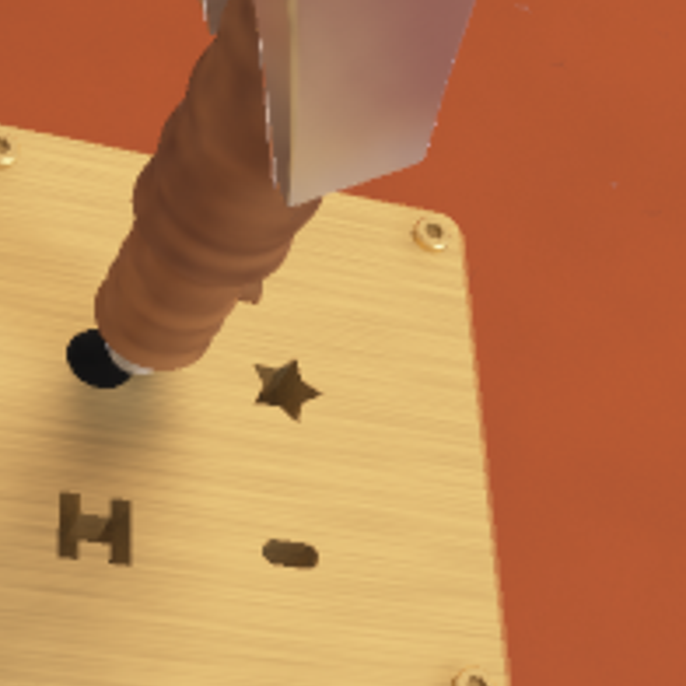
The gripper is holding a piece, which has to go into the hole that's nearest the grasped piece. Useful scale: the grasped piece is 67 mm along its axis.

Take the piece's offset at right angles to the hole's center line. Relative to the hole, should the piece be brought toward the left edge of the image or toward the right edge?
It should be brought toward the left edge.

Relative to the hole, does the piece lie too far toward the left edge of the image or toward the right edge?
It lies too far toward the right edge.

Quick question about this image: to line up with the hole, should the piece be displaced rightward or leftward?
It should be displaced leftward.

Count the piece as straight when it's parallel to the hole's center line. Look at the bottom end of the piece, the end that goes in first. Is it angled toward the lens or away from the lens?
away

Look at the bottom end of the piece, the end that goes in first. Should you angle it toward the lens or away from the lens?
toward

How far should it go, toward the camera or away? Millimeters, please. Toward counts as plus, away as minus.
+2.2 mm
